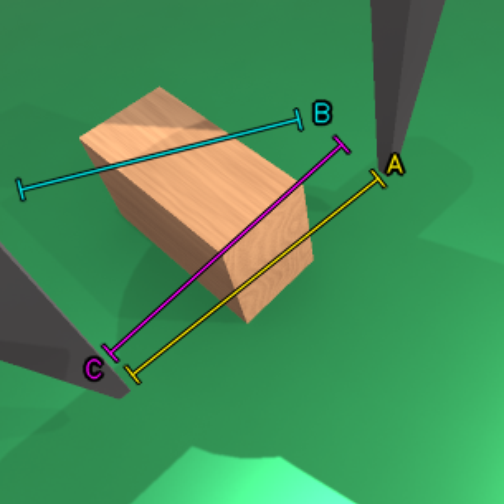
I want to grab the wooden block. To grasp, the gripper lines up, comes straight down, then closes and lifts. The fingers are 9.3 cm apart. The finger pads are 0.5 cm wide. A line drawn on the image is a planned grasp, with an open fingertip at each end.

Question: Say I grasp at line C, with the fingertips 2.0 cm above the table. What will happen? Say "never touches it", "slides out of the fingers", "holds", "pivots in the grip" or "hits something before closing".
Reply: holds
